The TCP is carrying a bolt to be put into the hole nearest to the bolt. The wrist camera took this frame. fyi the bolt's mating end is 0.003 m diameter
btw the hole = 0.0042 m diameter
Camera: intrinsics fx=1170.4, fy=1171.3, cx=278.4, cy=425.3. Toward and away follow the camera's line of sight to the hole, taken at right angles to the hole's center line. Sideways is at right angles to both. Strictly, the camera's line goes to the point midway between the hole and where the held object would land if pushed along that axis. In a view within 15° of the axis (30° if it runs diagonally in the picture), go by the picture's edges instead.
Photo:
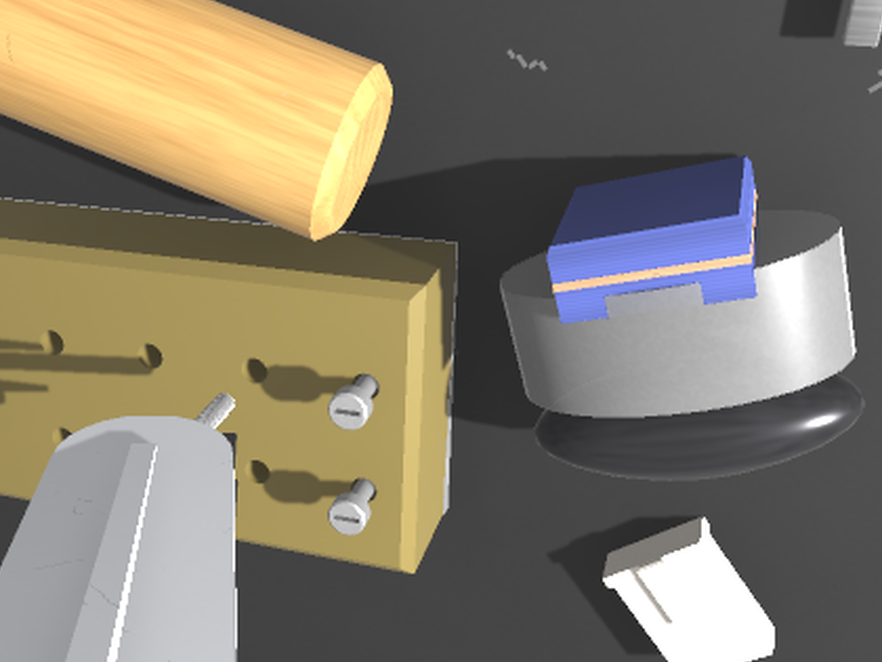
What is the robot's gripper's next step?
It's lined up and straight, so guide it straight in.
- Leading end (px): (225, 402)
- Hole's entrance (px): (254, 371)
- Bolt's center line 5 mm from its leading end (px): (211, 417)
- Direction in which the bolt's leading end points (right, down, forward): [0.35, -0.43, 0.83]
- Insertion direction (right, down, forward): [0.35, -0.43, 0.83]
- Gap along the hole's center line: 11.1 mm
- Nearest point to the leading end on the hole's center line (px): (225, 402)
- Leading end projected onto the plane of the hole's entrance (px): (254, 371)
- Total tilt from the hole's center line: 0°
